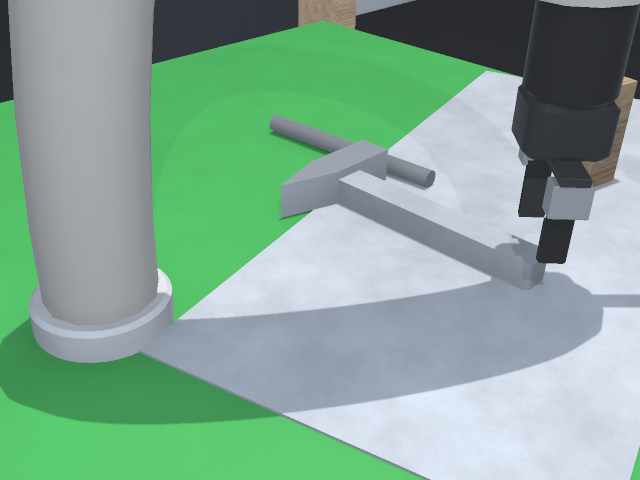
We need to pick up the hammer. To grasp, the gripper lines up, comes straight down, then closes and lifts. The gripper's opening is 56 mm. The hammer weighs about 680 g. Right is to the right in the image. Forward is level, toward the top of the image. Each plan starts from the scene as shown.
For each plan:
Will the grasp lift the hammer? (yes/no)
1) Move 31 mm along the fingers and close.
no
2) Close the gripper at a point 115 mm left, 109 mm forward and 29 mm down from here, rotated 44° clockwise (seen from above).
yes
